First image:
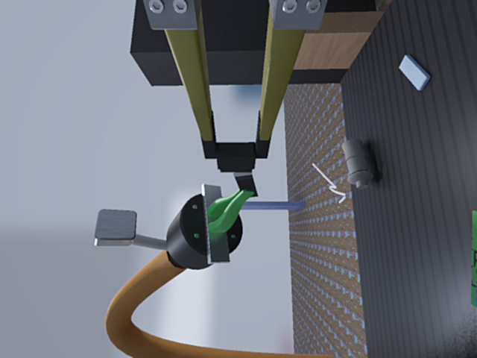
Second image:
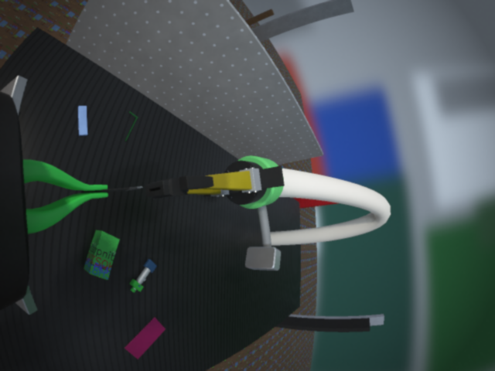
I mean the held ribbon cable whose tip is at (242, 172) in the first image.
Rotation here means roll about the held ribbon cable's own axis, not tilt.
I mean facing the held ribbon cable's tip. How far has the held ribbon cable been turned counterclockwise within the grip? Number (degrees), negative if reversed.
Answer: -7
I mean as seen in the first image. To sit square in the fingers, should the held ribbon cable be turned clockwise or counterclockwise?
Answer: Counterclockwise
